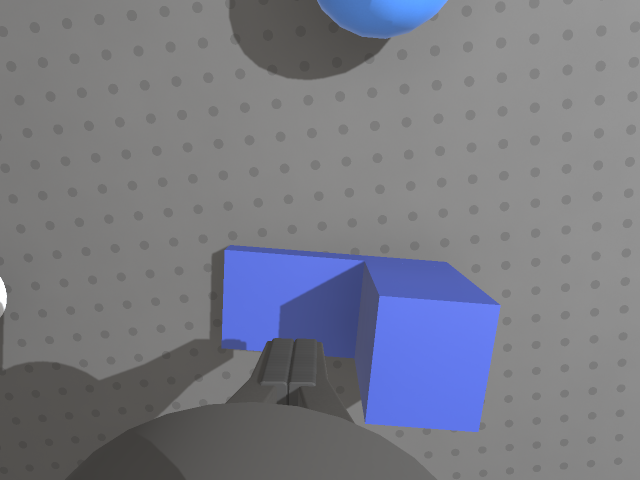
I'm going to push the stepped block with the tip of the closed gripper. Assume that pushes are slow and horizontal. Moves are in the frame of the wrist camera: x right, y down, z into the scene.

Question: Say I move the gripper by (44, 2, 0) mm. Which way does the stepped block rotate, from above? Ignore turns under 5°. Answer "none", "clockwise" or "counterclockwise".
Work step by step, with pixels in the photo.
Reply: The push goes from (294, 352) to (394, 357).
In the photo, it goes mostly right.
The center of mass is at (382, 323). Projected to the push's height, it's at (395, 357).
The push's line passes through the center of mass.
Pushing right, through the center of mass, slides it with almost no turn.
Answer: none

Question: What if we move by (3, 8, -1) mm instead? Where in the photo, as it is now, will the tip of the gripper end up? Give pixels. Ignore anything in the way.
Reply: (301, 370)

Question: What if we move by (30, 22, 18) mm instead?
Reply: (358, 386)
